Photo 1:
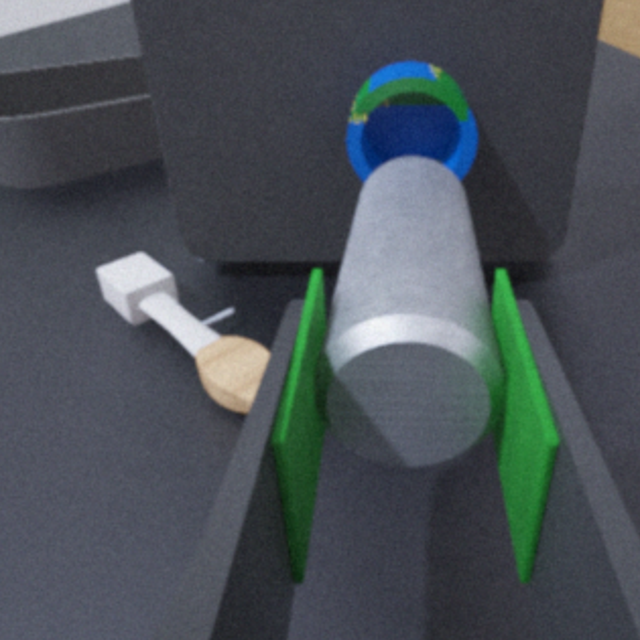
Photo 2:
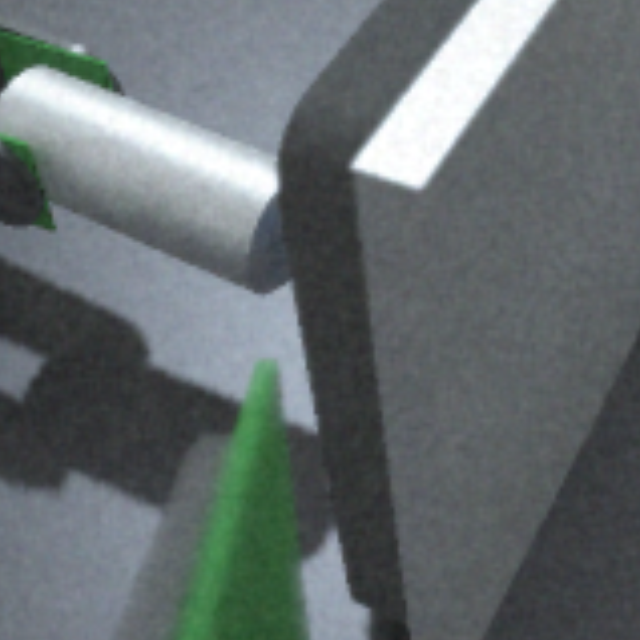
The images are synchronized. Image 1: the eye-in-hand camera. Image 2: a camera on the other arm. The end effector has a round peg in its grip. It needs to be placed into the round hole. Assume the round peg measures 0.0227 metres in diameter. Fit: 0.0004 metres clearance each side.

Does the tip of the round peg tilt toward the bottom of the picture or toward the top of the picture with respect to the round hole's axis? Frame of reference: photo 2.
down
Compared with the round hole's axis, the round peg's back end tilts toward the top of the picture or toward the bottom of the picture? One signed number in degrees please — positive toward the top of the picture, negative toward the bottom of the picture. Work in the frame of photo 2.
3
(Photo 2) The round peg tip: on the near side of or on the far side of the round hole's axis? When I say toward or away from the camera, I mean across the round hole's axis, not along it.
far side
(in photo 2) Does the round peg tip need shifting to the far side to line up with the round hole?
no
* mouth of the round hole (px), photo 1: [412, 142]
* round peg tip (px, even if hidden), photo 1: [412, 205]
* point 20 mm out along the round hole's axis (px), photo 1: [414, 175]
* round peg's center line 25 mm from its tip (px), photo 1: [411, 259]
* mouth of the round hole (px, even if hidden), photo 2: [370, 227]
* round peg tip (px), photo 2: [294, 236]
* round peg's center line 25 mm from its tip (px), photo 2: [174, 186]
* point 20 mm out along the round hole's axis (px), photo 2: [264, 192]
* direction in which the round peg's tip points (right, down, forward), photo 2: [0.90, 0.36, -0.24]
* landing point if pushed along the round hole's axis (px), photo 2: [374, 264]
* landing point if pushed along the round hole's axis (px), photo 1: [411, 177]
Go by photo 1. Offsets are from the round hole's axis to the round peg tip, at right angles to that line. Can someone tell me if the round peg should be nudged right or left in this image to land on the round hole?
It should be nudged right.
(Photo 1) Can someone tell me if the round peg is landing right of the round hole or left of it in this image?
It's landing left of it.
